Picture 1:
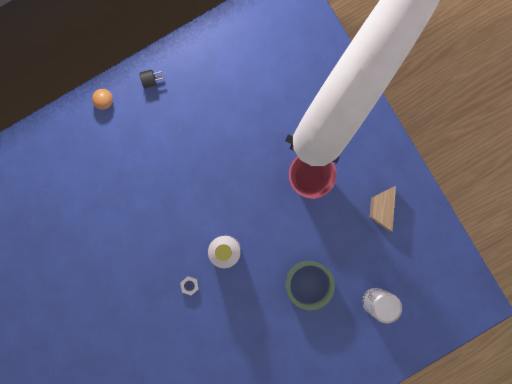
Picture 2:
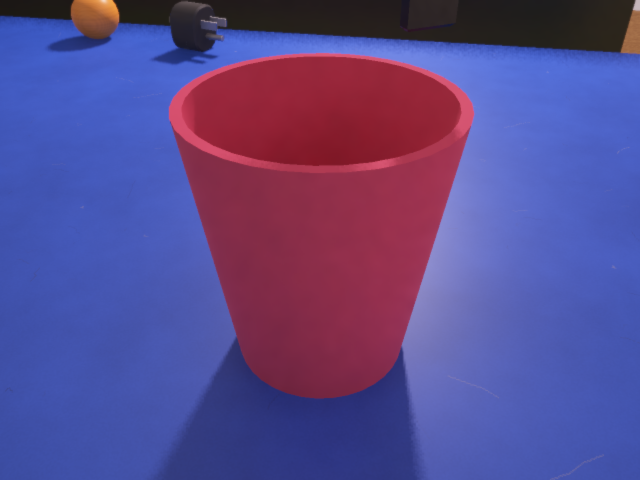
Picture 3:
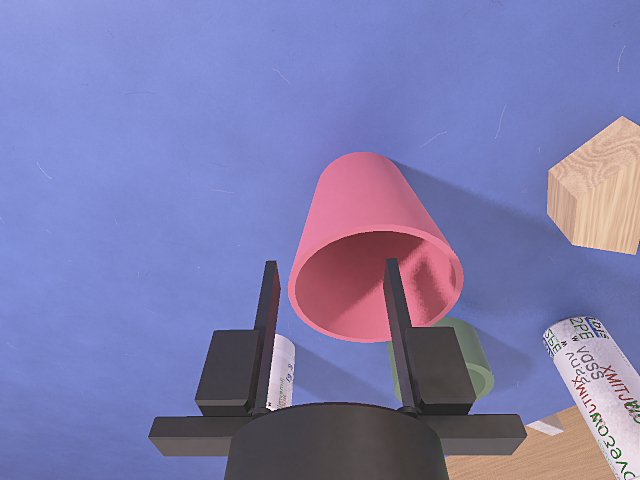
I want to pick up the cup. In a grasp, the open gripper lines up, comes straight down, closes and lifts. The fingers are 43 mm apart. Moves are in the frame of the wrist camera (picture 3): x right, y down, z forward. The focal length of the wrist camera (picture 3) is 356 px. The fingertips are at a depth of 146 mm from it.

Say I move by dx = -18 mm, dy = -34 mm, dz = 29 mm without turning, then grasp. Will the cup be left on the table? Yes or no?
Yes

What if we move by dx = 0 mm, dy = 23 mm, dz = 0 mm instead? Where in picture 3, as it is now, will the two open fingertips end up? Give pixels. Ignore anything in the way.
(278, 330) and (384, 328)

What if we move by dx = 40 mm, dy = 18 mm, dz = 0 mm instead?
(375, 318) and (481, 316)

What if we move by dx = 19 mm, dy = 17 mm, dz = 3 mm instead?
(325, 312) and (429, 310)

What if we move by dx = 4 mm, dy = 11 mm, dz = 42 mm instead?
(294, 286) and (376, 285)

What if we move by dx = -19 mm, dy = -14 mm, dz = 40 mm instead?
(251, 239) and (333, 237)

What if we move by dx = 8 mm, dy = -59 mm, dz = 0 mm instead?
(297, 130) and (402, 127)

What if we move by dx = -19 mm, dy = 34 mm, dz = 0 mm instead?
(231, 354) and (336, 353)

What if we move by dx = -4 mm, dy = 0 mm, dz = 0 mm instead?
(268, 272) and (373, 270)
